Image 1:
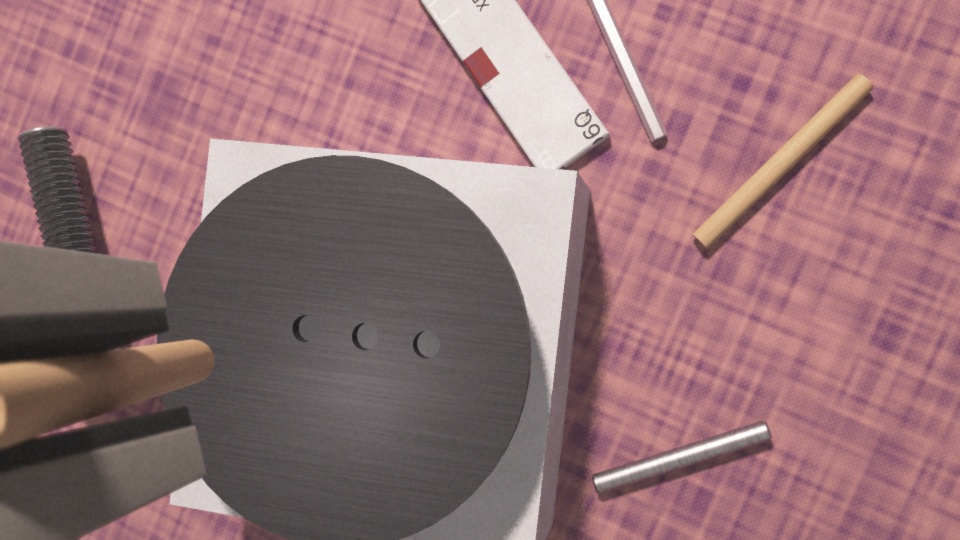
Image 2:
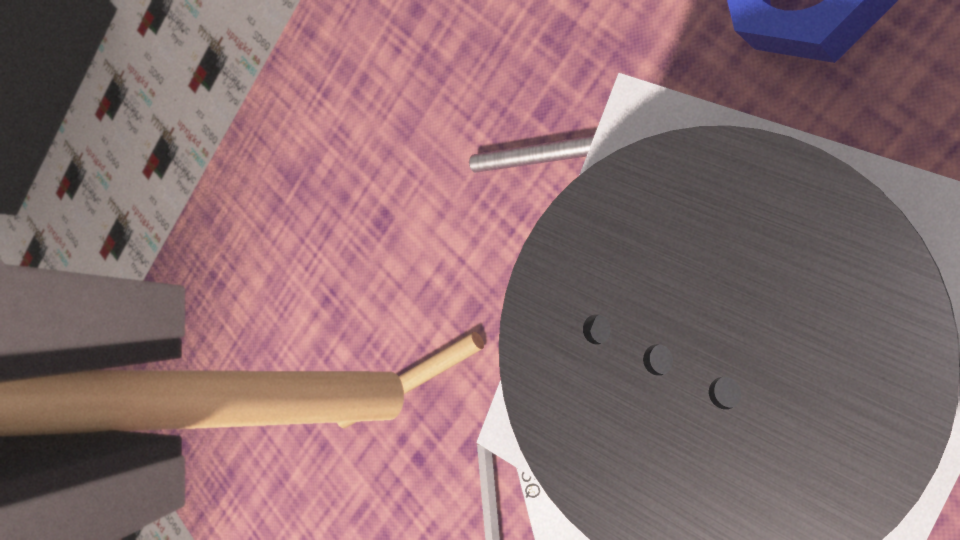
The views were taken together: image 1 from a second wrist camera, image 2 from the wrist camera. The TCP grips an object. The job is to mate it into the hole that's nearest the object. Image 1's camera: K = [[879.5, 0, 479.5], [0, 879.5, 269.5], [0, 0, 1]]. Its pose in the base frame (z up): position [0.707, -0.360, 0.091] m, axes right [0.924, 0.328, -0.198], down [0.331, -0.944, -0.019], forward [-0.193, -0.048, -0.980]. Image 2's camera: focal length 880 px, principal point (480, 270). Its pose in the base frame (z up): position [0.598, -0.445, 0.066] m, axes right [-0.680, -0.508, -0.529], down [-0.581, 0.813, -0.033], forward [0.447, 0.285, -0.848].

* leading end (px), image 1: (192, 361)
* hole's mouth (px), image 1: (364, 336)
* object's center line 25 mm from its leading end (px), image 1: (137, 374)
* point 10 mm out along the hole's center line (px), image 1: (350, 339)
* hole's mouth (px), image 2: (657, 359)
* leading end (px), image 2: (389, 395)
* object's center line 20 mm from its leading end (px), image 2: (250, 398)
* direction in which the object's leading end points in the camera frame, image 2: [0.73, 0.08, 0.67]
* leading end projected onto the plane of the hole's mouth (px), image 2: (640, 359)
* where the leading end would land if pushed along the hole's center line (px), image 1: (379, 331)
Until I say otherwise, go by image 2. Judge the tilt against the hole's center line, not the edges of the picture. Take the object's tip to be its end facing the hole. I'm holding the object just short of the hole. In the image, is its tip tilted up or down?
Down
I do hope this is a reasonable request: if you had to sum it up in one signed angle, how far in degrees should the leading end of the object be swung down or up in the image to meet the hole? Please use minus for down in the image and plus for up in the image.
+6°
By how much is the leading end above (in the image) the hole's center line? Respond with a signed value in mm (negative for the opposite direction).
0.6
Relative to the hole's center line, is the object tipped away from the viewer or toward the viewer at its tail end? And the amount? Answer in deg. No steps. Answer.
away, 15°
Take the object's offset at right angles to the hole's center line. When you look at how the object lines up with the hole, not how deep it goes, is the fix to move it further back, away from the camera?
No
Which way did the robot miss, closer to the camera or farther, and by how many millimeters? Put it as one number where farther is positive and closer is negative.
+4.0 mm
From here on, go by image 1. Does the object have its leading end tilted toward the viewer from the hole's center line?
no
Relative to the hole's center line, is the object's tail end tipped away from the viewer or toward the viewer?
toward
